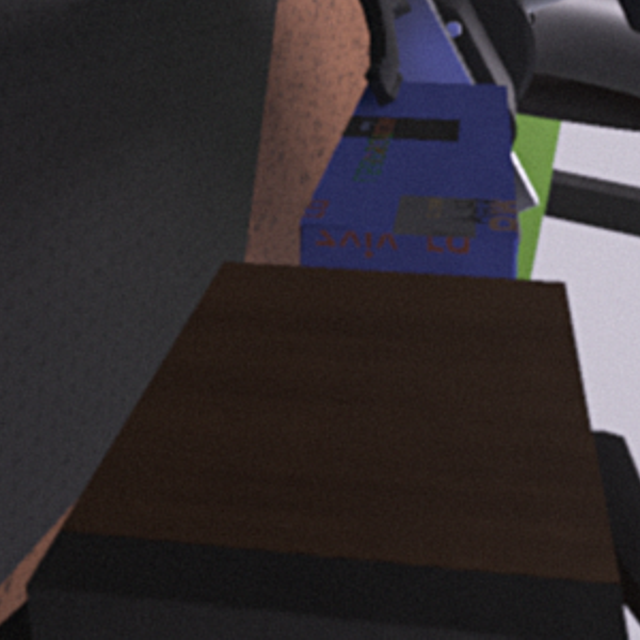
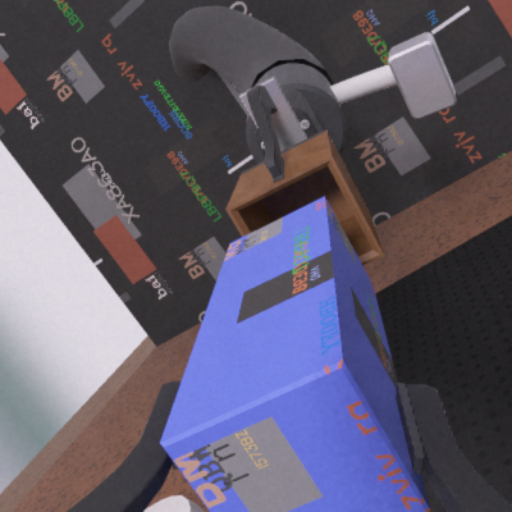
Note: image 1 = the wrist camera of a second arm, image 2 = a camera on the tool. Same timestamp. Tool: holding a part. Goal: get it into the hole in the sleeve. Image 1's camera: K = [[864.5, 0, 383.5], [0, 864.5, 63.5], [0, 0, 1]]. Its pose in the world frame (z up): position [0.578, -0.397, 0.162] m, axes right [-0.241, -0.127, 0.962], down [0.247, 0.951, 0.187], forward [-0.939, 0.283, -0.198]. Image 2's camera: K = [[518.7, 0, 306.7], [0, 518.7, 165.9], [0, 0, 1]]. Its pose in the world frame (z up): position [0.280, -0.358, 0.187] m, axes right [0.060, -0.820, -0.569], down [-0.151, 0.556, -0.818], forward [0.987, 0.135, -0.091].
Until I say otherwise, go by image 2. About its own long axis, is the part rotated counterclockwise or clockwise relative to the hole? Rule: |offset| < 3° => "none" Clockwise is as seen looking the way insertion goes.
none
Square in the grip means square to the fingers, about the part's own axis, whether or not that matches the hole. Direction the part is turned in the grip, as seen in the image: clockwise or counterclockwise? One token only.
counterclockwise
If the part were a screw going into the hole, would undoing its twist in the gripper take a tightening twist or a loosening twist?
It would take a tightening twist of 29 degrees.
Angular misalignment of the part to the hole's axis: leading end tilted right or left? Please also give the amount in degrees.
0°
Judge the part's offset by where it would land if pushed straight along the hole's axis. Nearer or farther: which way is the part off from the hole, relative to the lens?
Farther
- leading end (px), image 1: [405, 328]
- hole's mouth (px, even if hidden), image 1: [389, 419]
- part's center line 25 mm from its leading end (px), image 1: [417, 259]
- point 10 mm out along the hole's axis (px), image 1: [396, 376]
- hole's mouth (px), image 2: [306, 232]
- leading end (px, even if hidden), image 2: [302, 263]
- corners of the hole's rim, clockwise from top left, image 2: [237, 212], [328, 167], [373, 252], [285, 294]
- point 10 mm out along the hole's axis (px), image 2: [306, 243]
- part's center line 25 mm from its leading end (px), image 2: [301, 300]
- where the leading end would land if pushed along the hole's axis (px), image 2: [302, 234]
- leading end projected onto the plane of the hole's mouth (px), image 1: [390, 428]
